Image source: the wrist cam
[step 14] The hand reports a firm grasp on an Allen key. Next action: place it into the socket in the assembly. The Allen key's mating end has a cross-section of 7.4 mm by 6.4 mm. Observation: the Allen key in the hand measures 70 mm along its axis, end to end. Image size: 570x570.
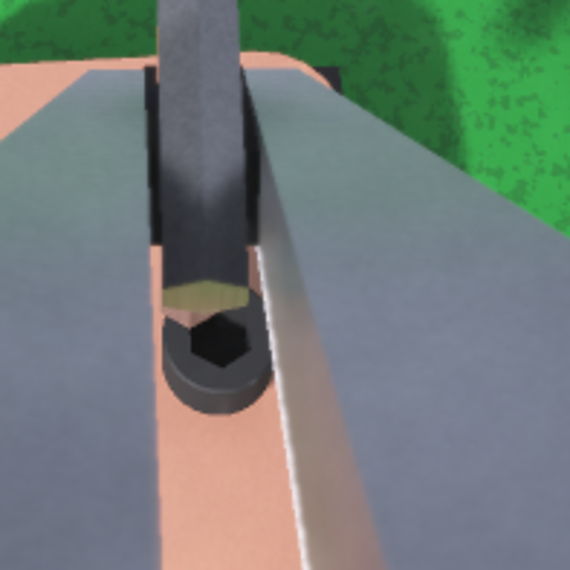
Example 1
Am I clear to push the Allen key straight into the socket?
No. Twist the Allen key 3 degrees anticlockwise, as seen from its top. Shift the Allen key 3.9 mm to the right and 1.3 mm away from the viewer. Then slide it straight in.
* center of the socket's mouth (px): [220, 334]
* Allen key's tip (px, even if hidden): [188, 297]
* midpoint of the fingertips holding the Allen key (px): [192, 105]
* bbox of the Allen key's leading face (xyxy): [164, 272, 213, 323]
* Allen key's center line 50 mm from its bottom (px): [194, 107]
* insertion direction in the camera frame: [0.01, 0.52, 0.85]
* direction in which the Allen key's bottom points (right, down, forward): [0.02, 0.53, 0.85]
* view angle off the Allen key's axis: 19 degrees
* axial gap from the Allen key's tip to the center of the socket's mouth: 16.6 mm
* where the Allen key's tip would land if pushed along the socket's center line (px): [186, 342]
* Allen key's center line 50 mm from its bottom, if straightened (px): [198, 114]
